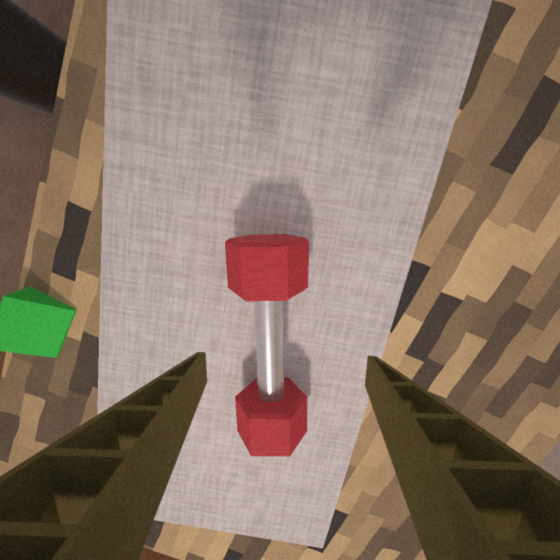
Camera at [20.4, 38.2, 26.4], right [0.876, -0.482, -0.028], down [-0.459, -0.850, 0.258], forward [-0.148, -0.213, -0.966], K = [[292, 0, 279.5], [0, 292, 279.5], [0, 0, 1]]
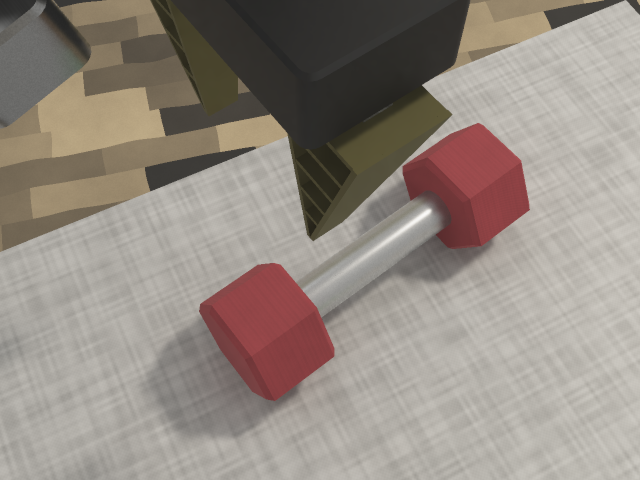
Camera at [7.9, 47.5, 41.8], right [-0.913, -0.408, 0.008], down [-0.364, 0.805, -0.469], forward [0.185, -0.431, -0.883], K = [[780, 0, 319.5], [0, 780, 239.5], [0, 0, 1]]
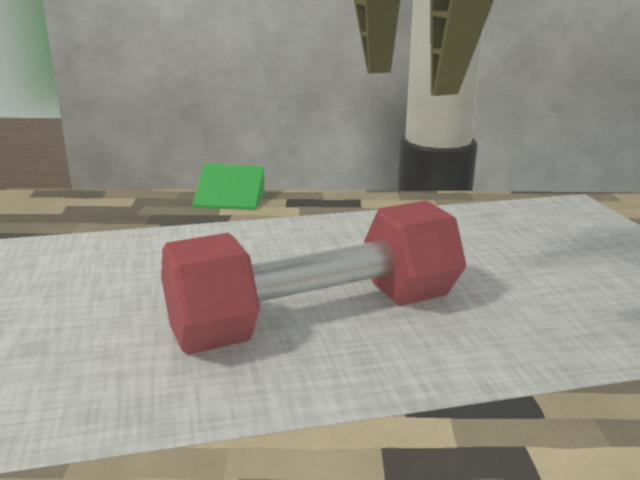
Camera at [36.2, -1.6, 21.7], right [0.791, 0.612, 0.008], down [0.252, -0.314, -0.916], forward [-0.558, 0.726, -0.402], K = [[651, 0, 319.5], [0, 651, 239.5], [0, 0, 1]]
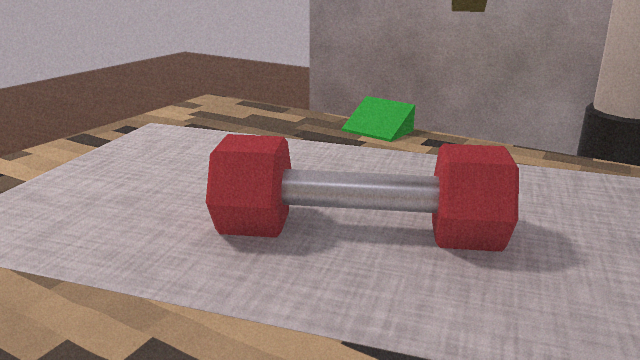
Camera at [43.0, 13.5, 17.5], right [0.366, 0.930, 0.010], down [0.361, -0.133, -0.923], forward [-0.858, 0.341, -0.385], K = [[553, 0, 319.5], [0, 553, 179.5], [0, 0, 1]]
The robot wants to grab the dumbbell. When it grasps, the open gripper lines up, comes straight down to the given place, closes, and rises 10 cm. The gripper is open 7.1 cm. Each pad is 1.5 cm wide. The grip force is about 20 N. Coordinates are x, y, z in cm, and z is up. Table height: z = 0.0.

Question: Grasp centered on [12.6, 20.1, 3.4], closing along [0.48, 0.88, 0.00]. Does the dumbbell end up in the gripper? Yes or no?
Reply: No
